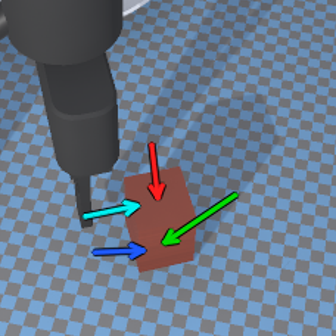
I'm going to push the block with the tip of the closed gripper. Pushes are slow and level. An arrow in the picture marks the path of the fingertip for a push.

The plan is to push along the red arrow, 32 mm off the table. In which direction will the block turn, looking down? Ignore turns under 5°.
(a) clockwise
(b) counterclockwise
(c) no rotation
c
